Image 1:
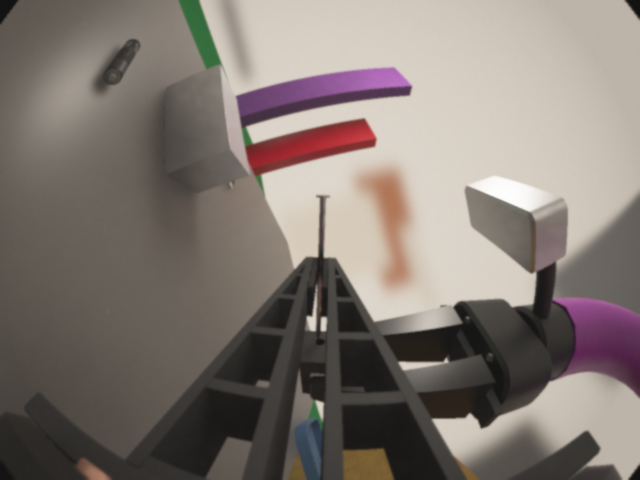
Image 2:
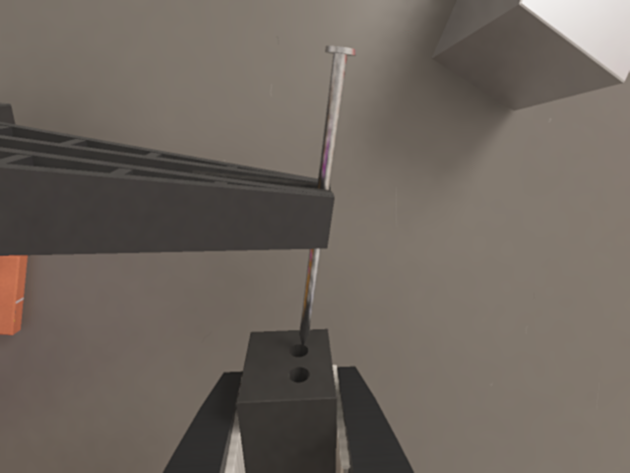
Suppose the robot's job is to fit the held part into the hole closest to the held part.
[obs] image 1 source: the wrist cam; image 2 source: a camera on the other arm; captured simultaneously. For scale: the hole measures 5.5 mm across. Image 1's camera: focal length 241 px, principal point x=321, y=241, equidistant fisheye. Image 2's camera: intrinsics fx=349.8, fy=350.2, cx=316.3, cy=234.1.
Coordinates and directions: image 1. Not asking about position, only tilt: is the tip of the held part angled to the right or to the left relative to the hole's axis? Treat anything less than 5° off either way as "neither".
neither

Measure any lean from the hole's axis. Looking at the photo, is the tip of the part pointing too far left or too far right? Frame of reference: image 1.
It's pointing too far left.

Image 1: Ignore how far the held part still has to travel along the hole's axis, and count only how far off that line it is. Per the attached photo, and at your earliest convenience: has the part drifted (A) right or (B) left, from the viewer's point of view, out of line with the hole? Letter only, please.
B

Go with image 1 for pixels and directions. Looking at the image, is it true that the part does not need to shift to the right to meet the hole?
No

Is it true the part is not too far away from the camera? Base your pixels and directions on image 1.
No

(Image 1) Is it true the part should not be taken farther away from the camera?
Yes

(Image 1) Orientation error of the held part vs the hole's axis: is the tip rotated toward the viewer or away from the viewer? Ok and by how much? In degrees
7.1° toward

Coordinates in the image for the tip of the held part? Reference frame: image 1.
x=317, y=339

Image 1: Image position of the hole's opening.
x=319, y=341

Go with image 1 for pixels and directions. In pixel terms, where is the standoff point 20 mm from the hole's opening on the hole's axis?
x=319, y=313

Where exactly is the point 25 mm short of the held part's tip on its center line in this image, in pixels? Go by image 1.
x=319, y=299

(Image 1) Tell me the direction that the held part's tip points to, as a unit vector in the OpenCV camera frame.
[-0.03, 0.96, 0.26]

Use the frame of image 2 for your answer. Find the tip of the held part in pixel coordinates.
x=302, y=345

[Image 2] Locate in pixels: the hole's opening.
x=298, y=350

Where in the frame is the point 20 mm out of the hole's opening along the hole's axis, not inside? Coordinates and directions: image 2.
x=296, y=288

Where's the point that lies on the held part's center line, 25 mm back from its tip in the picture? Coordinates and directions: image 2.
x=312, y=268

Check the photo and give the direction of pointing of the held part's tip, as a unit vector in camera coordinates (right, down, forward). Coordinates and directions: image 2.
[-0.12, 0.91, 0.39]

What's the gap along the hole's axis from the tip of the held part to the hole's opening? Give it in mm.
0.9 mm

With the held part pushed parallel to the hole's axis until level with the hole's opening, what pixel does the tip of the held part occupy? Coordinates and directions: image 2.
x=302, y=348

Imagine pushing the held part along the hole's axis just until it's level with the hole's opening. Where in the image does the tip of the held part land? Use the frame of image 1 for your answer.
x=318, y=340
